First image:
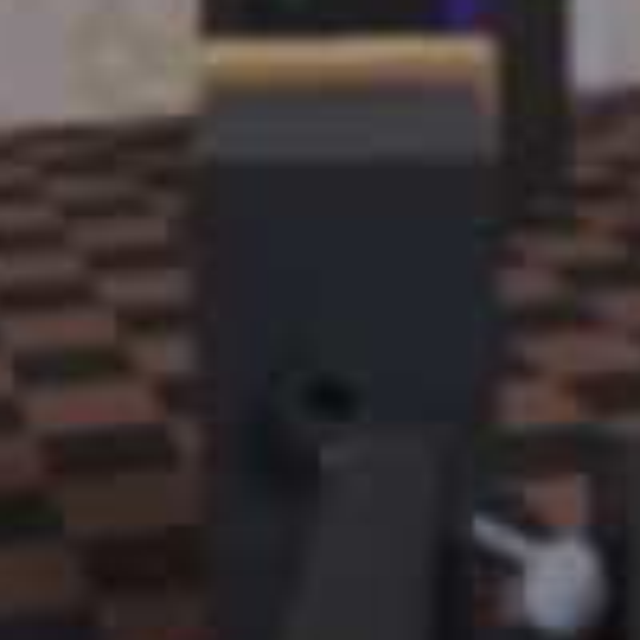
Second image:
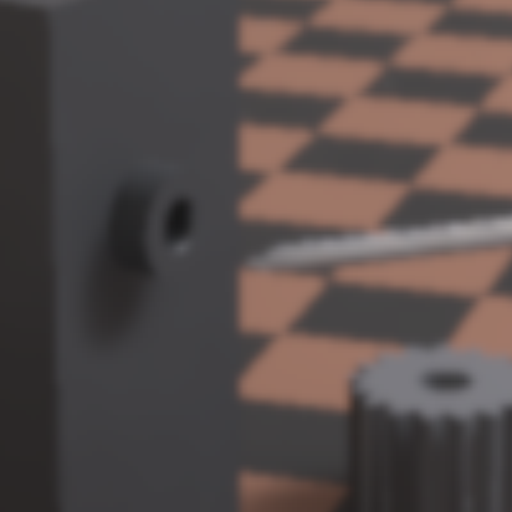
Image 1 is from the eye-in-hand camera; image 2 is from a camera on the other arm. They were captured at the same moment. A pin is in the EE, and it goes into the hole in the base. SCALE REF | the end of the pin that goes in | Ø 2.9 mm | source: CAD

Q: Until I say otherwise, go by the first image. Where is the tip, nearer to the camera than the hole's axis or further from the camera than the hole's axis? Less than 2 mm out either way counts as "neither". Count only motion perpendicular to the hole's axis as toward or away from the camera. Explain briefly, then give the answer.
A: The first image: tip at [327, 455], hole at [328, 402]
The second image: tip at [247, 264], hole at [179, 224]
Let g be the gap along the axis, d the offset away from the first image's camera, and s the offset to the right in the first image
s ≈ 0.0 mm
In the first image it looks 5.6 mm out along the axis: 0.34 g + 0.94 d = 5.6
In the second image it looks 7.9 mm out along the axis: 0.84 g + 0.18 d + 0.51 s = 7.9
Solving: g = 8.8 mm, d = 2.8 mm
So: Further

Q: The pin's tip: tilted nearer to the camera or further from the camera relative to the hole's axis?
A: Further

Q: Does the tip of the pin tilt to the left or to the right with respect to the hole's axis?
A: Left
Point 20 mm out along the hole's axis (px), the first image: [326, 469]
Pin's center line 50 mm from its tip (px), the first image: [459, 528]
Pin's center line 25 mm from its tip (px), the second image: [472, 238]
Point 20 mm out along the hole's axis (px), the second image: [340, 258]
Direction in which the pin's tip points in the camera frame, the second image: [-0.95, 0.12, 0.29]
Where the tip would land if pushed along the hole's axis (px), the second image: [179, 249]
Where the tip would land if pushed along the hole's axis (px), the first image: [328, 427]

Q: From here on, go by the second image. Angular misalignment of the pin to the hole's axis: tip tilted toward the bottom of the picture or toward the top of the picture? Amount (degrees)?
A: Down, 18°

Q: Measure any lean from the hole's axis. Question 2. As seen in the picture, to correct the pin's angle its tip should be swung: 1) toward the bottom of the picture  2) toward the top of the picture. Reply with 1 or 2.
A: 2
